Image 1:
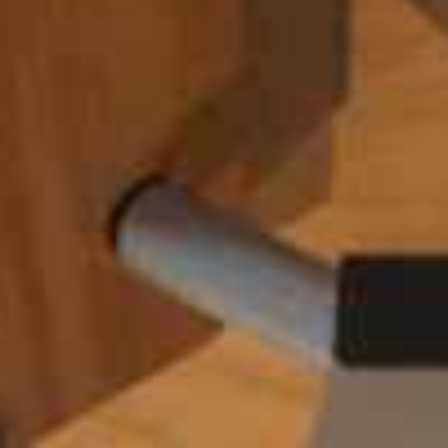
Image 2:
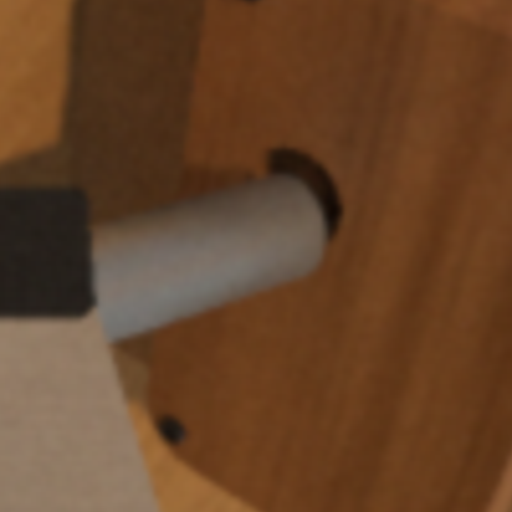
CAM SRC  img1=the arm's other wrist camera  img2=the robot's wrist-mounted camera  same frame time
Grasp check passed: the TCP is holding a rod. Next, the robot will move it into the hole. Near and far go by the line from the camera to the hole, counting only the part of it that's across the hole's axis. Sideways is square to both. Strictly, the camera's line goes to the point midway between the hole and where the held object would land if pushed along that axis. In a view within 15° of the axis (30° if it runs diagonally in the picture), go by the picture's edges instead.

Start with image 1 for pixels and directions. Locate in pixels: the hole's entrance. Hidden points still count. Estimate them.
[147, 217]

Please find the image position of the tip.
[140, 220]

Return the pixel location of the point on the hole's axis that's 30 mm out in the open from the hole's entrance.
[299, 357]

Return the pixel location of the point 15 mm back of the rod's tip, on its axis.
[238, 273]

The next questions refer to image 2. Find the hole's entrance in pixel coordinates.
[294, 198]

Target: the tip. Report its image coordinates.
[298, 221]

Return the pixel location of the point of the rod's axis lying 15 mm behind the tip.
[194, 255]

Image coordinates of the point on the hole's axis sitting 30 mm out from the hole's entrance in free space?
[129, 322]

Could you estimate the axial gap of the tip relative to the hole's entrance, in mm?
1.4

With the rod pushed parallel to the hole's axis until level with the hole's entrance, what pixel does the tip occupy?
[305, 216]

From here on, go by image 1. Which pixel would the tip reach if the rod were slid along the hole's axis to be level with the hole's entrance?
[134, 214]

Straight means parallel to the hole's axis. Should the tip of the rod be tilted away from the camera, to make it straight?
Yes

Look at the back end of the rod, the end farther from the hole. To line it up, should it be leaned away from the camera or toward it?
Toward it

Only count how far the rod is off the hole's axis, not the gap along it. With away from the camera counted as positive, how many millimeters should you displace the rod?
2.2 mm

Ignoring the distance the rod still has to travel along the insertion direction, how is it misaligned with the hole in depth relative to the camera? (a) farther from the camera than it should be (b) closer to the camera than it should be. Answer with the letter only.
b

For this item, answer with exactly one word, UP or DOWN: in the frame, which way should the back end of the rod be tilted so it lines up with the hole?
DOWN

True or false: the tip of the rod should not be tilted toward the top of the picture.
False

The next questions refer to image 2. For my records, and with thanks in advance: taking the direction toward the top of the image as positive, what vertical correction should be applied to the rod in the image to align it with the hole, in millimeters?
+2.4 mm

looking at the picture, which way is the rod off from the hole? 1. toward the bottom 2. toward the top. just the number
1
